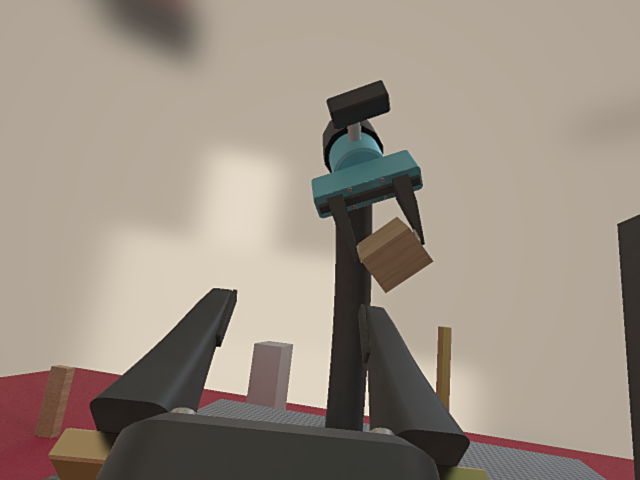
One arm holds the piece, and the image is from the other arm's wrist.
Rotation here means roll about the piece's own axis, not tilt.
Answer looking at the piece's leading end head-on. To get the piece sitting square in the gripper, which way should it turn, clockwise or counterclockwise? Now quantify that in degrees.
clockwise, 20°

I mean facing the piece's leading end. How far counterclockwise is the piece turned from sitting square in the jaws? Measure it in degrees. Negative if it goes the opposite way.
20

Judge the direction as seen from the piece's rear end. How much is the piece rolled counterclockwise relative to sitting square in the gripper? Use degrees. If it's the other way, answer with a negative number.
-20

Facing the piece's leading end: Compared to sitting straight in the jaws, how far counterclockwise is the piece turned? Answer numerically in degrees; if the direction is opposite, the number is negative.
20
